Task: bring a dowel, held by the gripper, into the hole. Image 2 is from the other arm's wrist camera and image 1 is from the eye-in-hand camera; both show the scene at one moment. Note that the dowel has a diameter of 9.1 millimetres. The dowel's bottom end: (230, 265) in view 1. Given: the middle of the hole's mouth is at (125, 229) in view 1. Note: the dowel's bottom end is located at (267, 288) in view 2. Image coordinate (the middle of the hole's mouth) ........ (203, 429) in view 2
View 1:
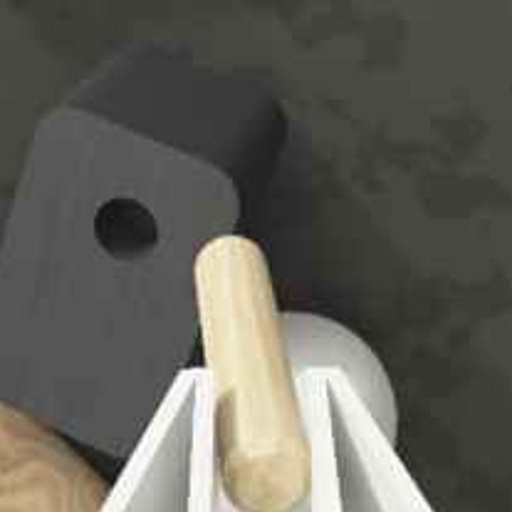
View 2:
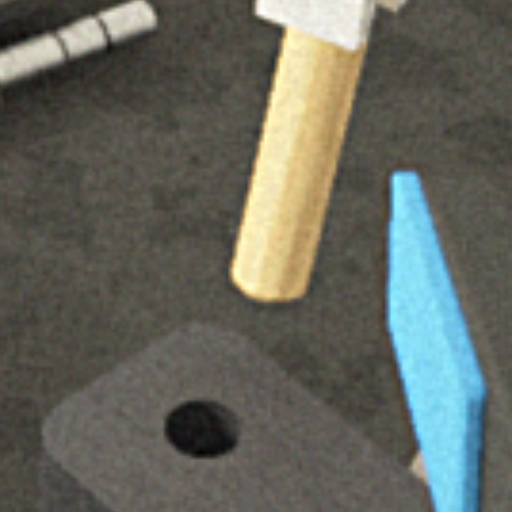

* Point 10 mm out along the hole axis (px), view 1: (101, 260)
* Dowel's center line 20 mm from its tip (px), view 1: (243, 341)
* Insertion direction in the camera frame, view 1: [0.29, -0.22, 0.93]
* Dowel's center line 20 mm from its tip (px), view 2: (301, 143)
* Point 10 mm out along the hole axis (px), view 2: (207, 372)
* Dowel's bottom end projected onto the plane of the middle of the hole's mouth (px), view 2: (262, 337)
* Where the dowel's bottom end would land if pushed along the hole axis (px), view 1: (245, 238)
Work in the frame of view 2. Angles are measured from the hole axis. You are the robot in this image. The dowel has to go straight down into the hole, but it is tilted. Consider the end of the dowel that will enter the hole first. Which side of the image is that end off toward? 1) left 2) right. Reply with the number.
1
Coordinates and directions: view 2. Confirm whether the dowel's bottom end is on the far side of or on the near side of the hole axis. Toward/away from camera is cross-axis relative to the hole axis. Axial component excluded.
Far side
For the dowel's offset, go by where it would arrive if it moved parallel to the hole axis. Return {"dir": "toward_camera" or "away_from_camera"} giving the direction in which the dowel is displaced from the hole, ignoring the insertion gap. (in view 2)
{"dir": "away_from_camera"}
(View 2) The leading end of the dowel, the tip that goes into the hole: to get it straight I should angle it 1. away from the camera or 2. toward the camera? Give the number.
1
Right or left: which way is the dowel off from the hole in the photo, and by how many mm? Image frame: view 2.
Right, 6 mm
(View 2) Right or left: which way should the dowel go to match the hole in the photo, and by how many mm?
Left, 6 mm
